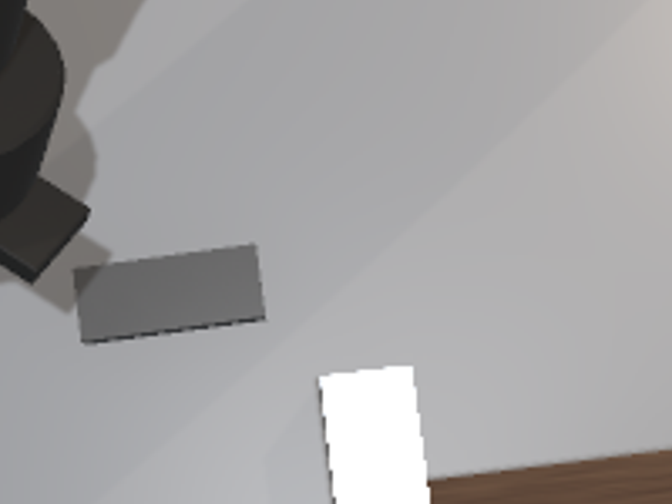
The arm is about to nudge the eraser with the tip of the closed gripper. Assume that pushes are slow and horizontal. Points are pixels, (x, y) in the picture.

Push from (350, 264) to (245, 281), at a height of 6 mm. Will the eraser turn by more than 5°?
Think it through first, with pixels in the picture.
In the picture, it goes mostly left.
The center of mass is at (170, 294).
The push's line passes through the center of mass.
Pushing left, through the center of mass, slides it with almost no turn.
Answer: No.
